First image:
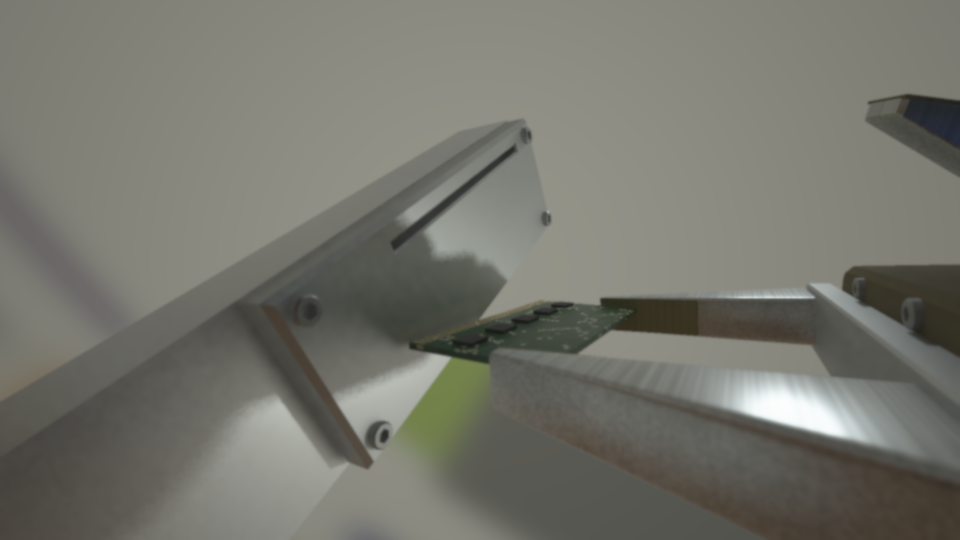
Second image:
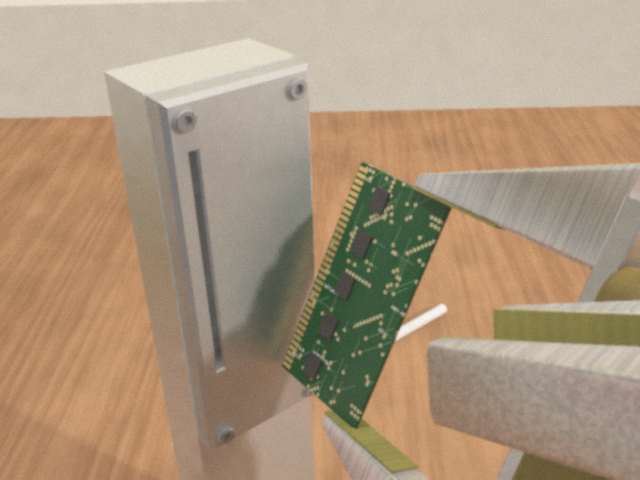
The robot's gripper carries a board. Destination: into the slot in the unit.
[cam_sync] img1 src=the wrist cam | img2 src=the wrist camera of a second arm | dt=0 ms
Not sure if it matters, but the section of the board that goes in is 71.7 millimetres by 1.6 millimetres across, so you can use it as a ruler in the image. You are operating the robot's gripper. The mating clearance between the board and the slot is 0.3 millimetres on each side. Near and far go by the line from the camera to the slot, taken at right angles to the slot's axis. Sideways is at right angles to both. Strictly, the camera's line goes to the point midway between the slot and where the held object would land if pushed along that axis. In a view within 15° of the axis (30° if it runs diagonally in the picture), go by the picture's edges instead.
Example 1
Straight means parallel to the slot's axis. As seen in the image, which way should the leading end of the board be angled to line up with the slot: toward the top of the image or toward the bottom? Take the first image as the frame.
bottom

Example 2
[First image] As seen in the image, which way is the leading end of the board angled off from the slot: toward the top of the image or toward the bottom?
top

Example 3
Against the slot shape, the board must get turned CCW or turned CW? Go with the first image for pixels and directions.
CCW

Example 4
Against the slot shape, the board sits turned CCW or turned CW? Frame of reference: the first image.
CW

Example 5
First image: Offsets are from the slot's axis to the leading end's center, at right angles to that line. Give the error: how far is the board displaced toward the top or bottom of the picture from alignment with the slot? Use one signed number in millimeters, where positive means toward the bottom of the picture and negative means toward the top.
+40.2 mm

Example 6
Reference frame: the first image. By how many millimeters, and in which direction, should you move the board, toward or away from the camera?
6.6 mm toward the camera

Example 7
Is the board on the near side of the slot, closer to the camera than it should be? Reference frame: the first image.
No

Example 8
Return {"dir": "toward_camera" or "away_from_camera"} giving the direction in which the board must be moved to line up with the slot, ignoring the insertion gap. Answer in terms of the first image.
{"dir": "toward_camera"}
